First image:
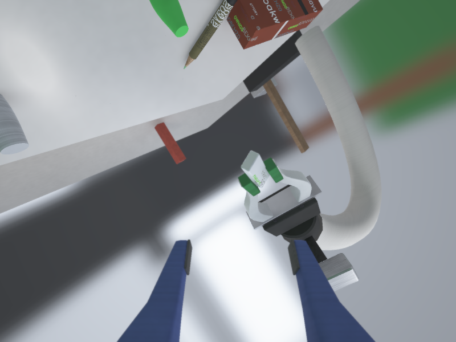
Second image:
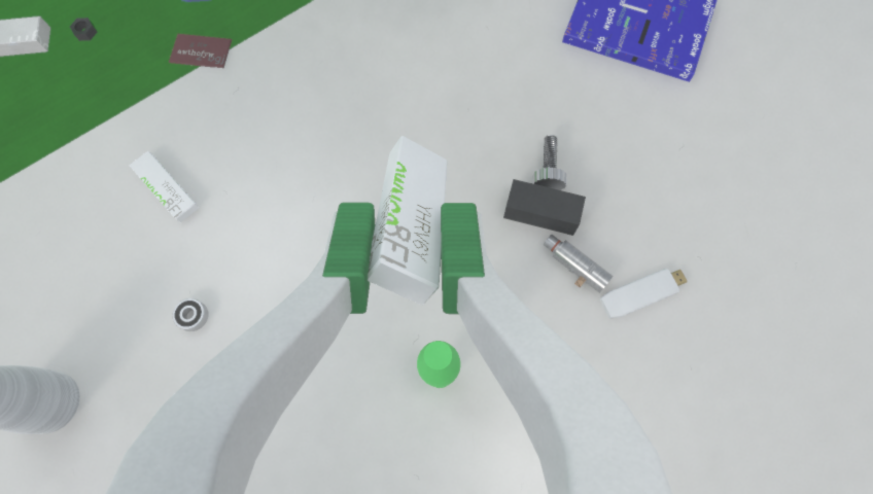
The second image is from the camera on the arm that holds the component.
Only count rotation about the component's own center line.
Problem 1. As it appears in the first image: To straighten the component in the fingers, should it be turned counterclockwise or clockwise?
Clockwise

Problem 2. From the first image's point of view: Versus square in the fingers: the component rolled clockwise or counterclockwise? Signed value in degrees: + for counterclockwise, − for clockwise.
31

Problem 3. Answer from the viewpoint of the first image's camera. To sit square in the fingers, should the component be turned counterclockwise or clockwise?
Clockwise
